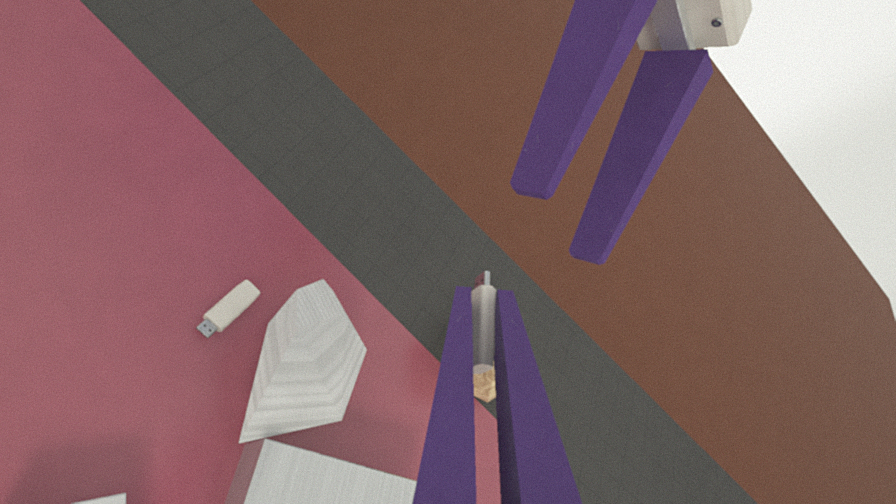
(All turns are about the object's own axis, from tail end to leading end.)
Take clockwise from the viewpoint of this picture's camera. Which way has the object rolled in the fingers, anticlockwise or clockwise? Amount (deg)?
Clockwise, 26°
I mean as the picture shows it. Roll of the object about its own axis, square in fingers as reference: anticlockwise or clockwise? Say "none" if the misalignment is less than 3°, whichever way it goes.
Clockwise
